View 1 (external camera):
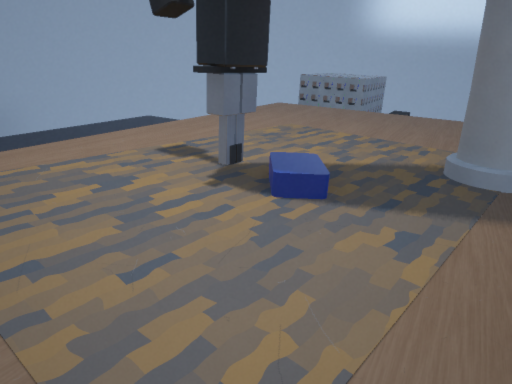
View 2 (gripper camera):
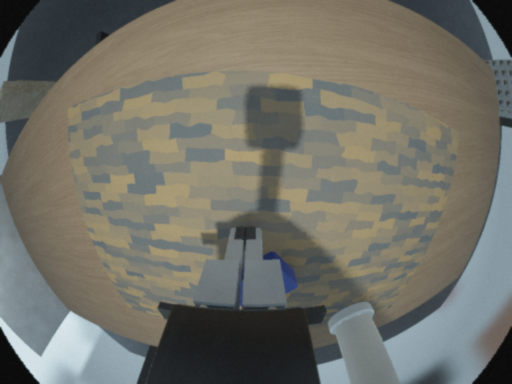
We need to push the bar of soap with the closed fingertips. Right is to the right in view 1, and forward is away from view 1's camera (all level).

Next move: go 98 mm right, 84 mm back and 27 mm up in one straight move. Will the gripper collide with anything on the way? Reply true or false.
true
